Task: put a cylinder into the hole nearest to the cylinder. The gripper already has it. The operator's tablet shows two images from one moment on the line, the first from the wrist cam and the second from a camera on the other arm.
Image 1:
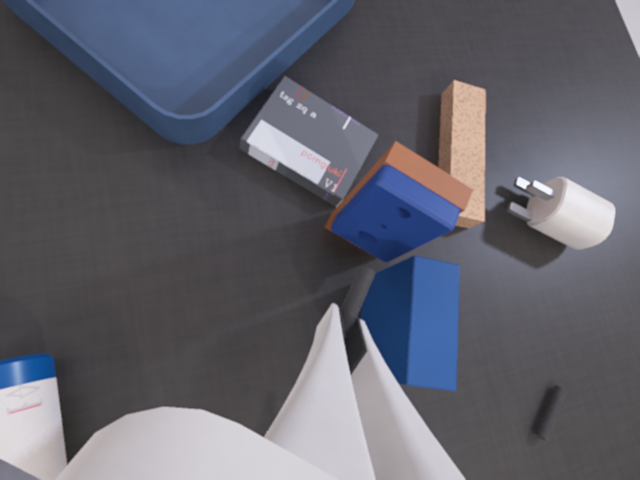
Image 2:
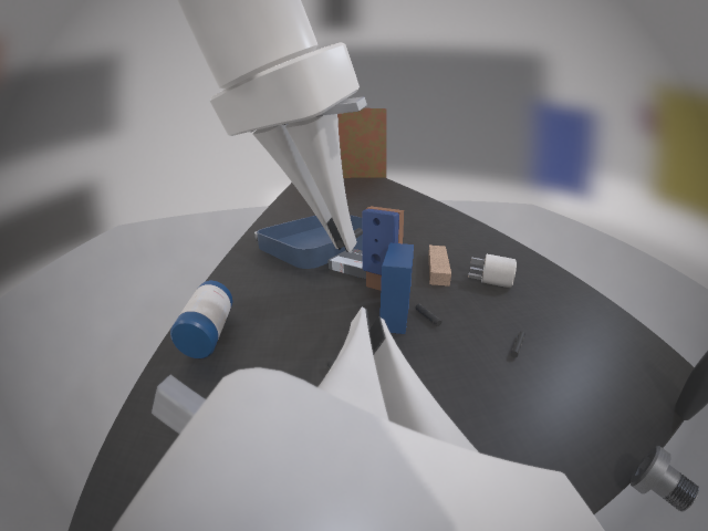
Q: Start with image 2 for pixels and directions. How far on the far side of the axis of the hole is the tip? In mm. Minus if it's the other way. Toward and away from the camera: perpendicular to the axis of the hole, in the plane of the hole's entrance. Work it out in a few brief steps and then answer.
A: Image 2: tip at [359, 231], hole at [376, 221]
Image 1: tip at [367, 269], hole at [401, 212]
Let g be the gap along the axis, d the offset away from image 2's camera, and s the offset downward in image 2
s ≈ 2.1 mm
In image 2 it looks 18.7 mm out along the axis: 0.53 g + 0.85 d - 0.01 s = 18.7
In image 1 it looks 27.7 mm out along the axis: 0.88 g + 0.11 d + 0.46 s = 27.7
Solving: g = 30.0 mm, d = 3.3 mm
So: 3.3
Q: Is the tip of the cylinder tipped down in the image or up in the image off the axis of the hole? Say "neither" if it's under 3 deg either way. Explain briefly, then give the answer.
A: Tip at [359, 231]
30 mm back along its center line: [343, 242]
If it were straight, that would be at [341, 239]
The difference has a component of 2.7 px down in the image
At about 1.11 px/mm, that's 2.7 / 1.11 = 2.4 mm
Its back end leans asin(2.4 / 30) = 5° that way, so its tip points up in the image
So: up
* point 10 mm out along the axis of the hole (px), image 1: [392, 231]
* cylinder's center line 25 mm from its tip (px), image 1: [344, 323]
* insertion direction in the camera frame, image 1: [0.44, -0.83, 0.34]
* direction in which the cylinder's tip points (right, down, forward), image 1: [0.42, -0.86, 0.28]
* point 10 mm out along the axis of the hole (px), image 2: [371, 224]
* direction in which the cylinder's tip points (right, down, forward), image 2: [0.51, -0.41, 0.76]
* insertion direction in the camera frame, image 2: [0.55, -0.34, 0.76]
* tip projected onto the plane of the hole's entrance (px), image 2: [374, 224]
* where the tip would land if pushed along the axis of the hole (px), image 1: [394, 212]
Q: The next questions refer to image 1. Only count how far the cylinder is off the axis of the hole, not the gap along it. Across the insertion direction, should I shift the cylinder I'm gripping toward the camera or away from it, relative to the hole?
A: I should shift it toward the camera.
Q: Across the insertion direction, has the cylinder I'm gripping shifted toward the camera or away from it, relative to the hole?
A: It has shifted away from the camera.
